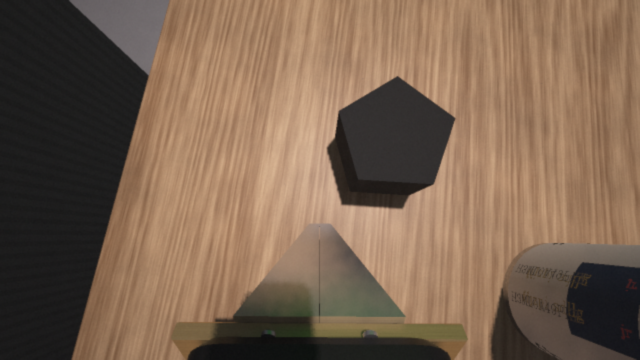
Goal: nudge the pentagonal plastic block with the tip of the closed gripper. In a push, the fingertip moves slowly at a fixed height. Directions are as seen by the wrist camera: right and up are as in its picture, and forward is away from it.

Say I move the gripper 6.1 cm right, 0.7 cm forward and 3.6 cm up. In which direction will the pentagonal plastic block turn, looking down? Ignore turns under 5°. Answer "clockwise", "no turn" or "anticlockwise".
anticlockwise

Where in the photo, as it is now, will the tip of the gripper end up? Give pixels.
(429, 159)

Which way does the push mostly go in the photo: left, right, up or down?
right

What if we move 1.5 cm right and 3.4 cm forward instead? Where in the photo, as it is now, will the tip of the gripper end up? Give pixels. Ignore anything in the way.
(343, 217)
